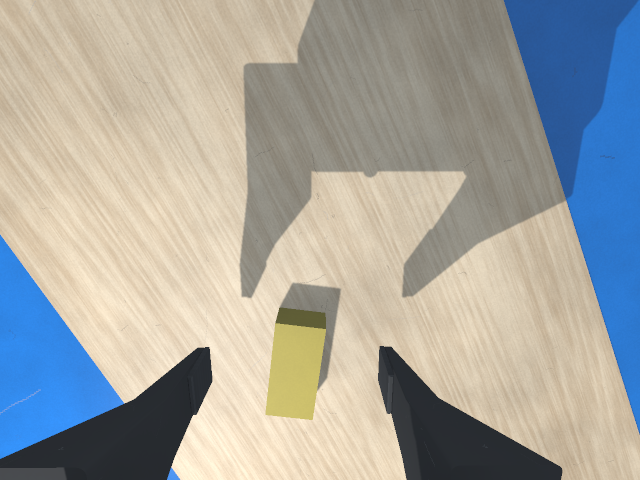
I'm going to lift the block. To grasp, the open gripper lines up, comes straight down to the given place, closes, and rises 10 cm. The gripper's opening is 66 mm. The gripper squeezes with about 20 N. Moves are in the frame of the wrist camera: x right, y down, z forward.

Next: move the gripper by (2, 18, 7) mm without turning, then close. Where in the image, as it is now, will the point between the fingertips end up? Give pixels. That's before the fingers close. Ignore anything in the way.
(300, 399)

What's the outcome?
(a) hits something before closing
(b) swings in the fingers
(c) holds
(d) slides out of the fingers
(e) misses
e
